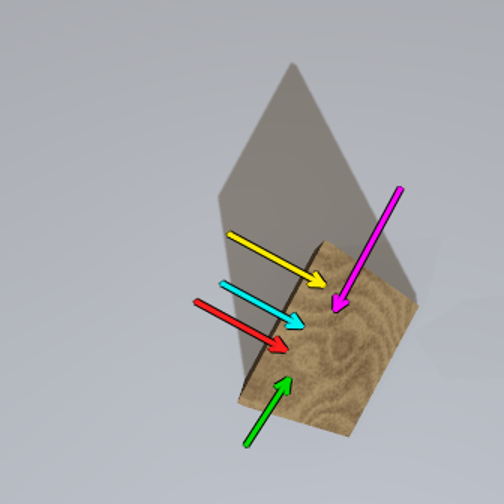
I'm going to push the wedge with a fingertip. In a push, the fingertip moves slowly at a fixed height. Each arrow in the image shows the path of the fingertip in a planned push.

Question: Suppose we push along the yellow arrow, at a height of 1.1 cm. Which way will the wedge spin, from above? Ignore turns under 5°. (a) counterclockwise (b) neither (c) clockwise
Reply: c
